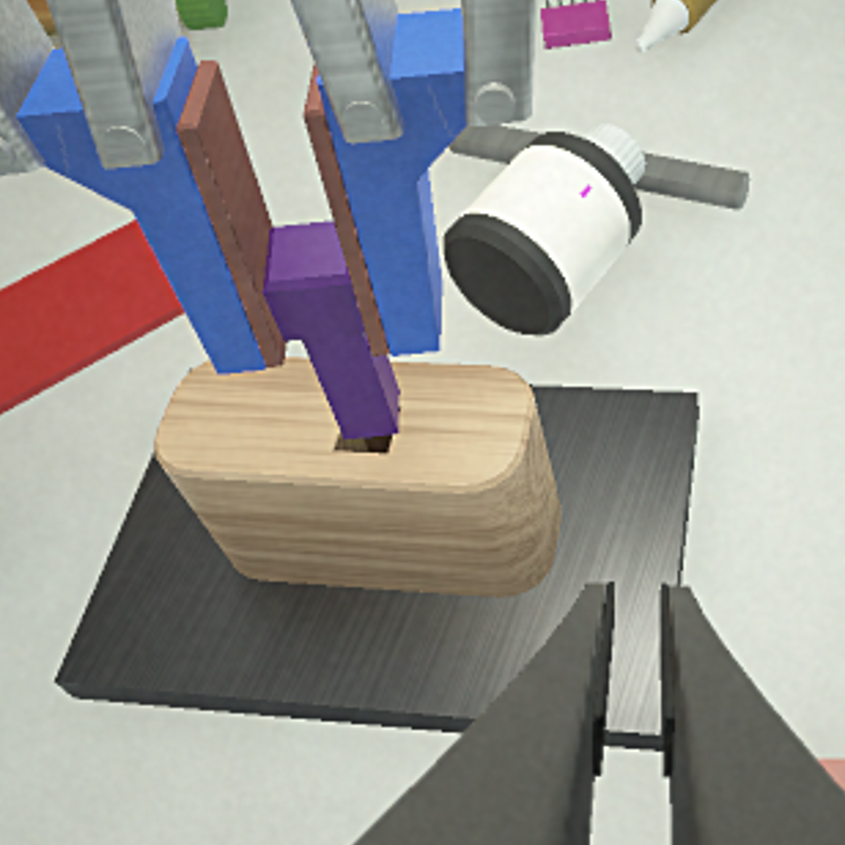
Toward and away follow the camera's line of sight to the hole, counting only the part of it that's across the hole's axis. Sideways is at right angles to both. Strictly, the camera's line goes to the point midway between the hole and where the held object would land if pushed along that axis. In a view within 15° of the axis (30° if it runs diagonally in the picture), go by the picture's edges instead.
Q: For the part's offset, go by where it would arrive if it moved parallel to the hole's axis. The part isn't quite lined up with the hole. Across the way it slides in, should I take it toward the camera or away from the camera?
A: away
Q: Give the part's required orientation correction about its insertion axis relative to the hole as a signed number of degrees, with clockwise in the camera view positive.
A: 13°
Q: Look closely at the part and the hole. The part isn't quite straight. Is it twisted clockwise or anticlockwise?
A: anticlockwise
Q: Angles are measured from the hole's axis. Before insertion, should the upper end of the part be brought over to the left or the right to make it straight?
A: left
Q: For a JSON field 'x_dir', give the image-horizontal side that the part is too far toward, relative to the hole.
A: right
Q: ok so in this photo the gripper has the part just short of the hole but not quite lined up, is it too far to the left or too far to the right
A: too far to the right
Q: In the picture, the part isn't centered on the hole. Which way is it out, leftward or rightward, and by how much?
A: Rightward, 2 mm
